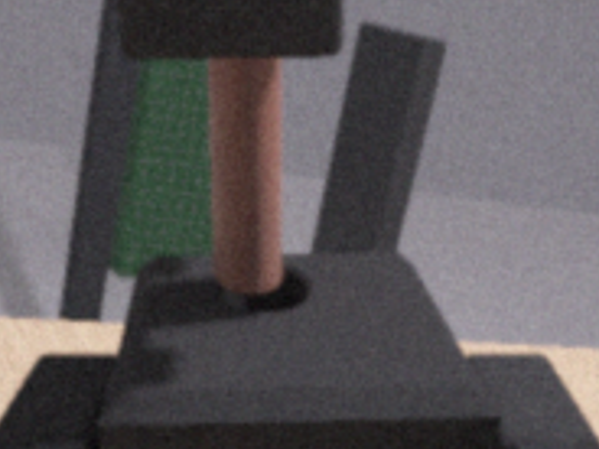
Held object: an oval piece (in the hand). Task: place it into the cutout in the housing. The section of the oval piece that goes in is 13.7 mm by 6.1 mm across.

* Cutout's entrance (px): (265, 285)
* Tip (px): (247, 275)
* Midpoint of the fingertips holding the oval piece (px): (229, 37)
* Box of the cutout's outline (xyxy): [222, 263, 308, 310]
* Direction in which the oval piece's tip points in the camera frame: [0.00, 0.93, 0.38]
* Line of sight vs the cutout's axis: 73 degrees
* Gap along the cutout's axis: 1.8 mm
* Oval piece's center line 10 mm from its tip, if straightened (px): (245, 165)
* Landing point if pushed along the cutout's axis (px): (247, 294)
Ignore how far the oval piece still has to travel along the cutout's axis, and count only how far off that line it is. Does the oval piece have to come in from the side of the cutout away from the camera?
No
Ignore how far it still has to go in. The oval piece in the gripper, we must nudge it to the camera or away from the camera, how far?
Away from the camera, 2.8 mm.
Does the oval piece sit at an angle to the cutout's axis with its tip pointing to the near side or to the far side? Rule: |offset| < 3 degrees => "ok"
ok
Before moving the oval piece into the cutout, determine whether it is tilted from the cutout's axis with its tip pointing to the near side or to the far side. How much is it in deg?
0 degrees
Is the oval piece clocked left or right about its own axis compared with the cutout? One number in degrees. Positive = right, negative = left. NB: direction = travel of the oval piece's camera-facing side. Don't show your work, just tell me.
3
